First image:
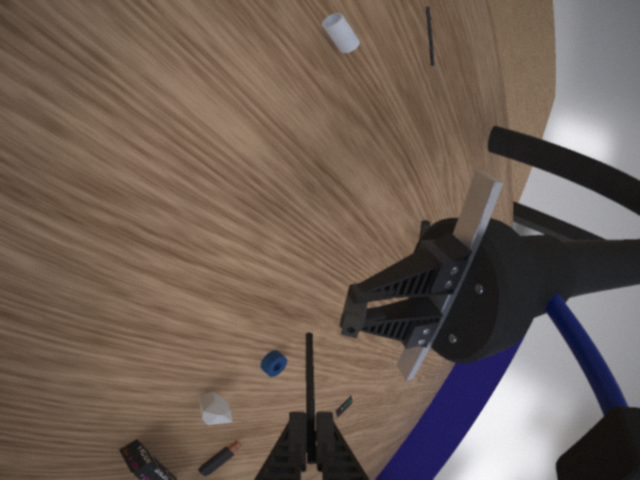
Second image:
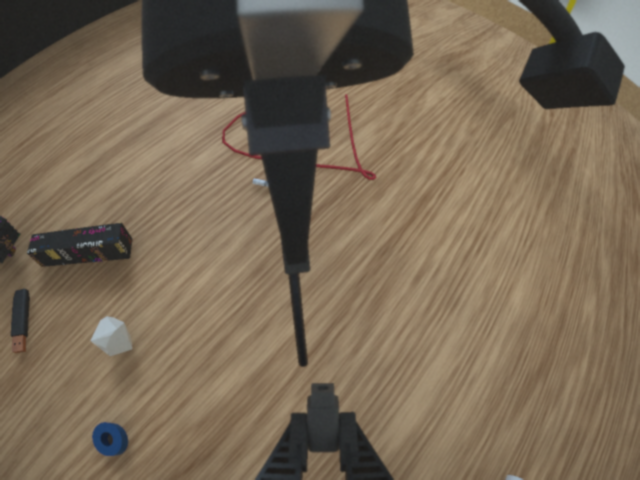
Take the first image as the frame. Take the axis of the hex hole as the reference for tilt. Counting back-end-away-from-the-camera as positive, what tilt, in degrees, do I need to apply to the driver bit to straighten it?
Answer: -3 degrees
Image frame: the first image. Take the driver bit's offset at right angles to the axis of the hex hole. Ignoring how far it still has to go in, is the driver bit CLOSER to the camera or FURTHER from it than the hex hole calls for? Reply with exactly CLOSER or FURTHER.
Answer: FURTHER
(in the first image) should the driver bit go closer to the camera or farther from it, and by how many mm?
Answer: closer to the camera, 7.3 mm
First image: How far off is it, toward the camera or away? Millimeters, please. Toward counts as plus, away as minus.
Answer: -7.3 mm
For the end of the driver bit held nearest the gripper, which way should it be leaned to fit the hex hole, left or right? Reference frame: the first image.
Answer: left
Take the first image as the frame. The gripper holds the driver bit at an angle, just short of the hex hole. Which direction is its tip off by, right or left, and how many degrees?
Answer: Left, 14 degrees
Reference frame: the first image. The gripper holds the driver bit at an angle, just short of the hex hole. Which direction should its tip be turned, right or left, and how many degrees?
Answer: Right, 14 degrees
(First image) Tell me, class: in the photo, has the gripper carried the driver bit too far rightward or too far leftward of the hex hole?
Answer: It has carried it too far leftward.
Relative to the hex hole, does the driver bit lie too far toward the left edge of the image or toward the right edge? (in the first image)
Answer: It lies too far toward the left edge.
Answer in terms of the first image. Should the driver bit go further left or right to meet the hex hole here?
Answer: right
